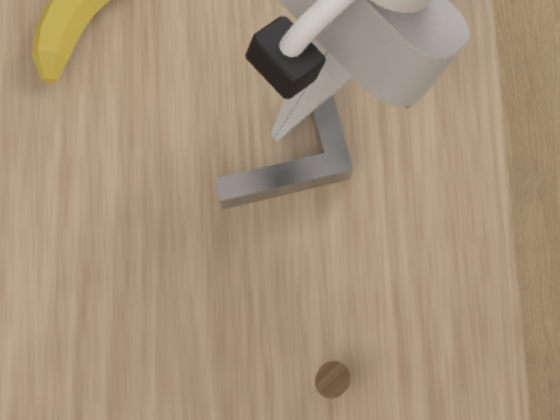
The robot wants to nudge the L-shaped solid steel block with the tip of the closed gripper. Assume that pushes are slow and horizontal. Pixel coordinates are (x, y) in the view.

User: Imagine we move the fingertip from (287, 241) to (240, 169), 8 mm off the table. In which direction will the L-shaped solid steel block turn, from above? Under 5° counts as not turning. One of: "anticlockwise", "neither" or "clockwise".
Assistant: clockwise
